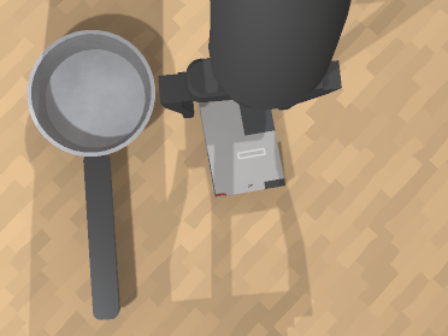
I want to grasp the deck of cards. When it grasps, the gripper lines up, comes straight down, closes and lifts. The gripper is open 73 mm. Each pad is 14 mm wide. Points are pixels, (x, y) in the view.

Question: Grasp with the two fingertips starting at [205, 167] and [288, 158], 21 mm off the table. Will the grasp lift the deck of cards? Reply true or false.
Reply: false
